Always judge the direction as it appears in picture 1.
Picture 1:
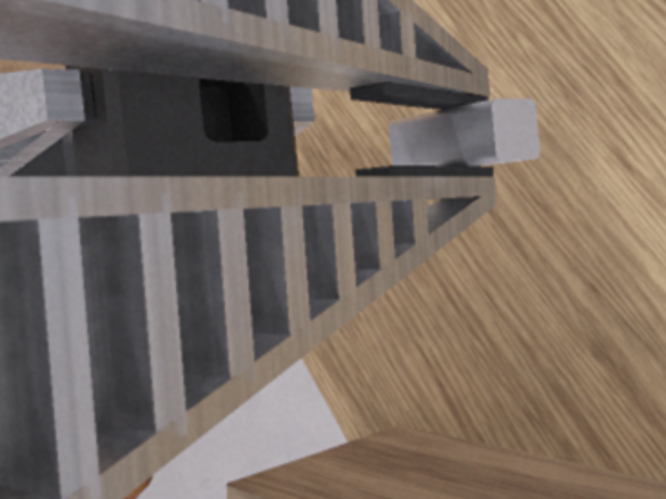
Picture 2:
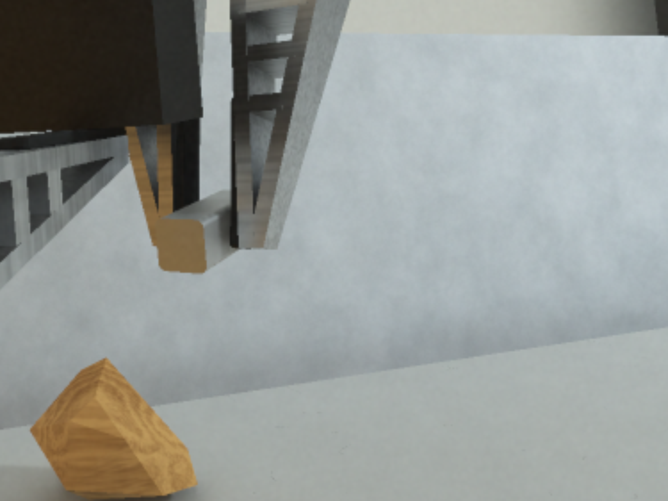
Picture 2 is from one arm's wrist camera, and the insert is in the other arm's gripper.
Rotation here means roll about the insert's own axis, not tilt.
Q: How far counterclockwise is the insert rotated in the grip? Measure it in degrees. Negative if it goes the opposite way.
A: 2
